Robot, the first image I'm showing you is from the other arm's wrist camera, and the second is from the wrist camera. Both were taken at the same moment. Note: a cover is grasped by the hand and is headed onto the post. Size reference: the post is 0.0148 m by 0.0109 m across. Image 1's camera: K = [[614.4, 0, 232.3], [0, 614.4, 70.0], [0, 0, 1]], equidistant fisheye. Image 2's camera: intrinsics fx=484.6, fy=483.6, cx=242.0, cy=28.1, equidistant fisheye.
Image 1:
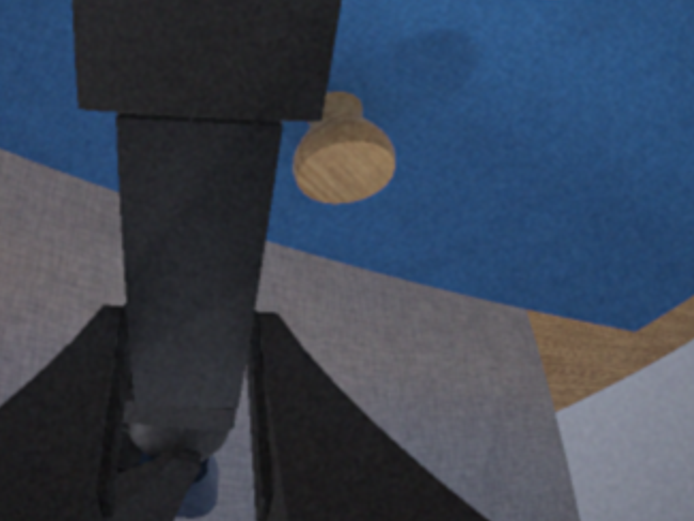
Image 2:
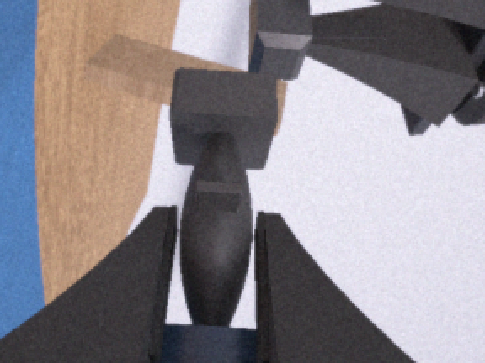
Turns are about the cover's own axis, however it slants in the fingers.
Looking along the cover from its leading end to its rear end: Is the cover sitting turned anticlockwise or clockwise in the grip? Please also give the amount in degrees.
0°

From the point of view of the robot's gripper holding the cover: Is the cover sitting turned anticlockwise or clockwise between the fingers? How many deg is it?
0°
